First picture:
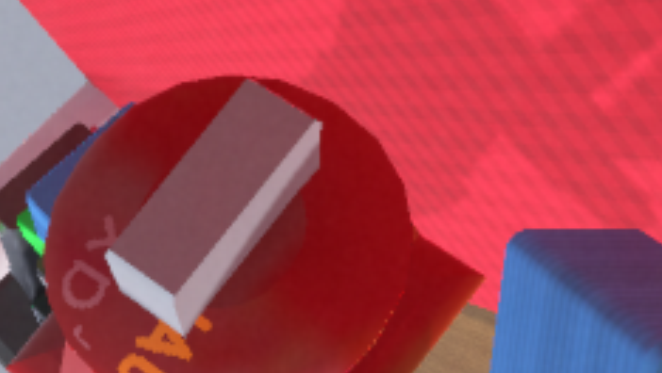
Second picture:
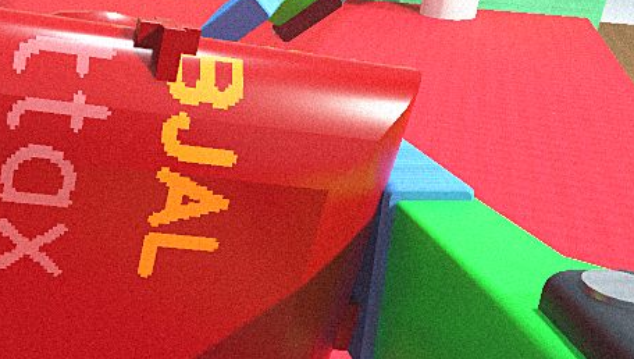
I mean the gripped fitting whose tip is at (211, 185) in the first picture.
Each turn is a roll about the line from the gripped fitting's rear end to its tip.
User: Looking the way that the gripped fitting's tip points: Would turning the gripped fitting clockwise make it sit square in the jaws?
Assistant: no
